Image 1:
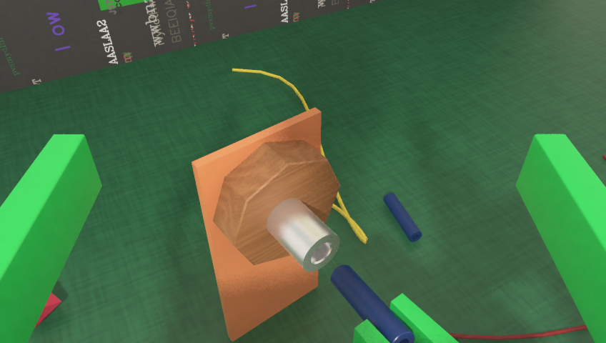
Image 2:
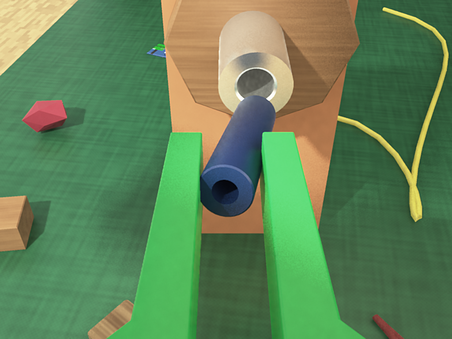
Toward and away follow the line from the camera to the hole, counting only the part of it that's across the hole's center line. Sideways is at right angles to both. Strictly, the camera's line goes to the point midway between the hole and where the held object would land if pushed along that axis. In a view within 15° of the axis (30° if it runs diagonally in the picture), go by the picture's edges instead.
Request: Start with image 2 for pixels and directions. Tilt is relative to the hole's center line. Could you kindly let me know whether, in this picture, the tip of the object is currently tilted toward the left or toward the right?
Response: The tip is tilted toward the right.
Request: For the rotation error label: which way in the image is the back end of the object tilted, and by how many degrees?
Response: Left, 8.4°
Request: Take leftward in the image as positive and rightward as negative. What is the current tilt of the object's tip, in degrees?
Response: -8.4°
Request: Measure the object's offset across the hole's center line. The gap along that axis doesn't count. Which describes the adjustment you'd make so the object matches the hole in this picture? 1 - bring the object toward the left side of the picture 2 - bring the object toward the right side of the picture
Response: 2
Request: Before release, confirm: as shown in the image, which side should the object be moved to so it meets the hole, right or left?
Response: Right
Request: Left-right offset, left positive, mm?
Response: 1 mm
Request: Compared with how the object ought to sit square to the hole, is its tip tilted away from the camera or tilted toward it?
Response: Away from the camera
